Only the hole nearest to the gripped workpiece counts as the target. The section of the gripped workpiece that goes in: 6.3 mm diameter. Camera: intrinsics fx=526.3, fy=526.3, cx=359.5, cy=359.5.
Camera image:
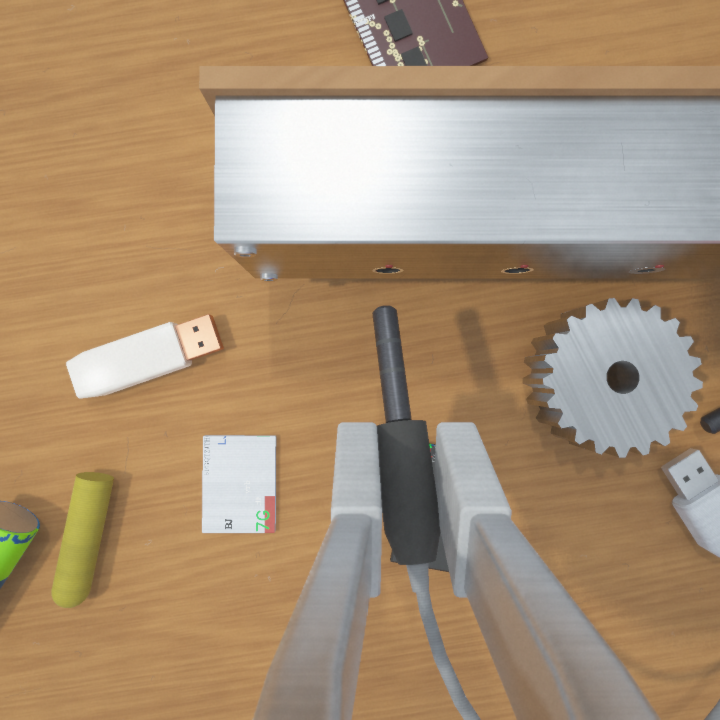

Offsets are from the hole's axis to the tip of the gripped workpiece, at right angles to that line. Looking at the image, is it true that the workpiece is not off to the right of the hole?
Yes
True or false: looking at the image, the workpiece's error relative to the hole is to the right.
False
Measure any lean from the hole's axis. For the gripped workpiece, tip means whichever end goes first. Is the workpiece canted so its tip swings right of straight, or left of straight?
Left
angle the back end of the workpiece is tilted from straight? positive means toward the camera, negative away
+13°
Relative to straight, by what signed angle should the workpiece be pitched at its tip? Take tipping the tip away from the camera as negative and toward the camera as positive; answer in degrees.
+13°
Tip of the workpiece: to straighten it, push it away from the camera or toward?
Toward
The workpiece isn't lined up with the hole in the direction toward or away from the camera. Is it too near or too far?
Too near
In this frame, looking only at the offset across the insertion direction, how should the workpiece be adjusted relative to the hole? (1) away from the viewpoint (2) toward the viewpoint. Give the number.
1
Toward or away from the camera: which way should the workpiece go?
Away from the camera
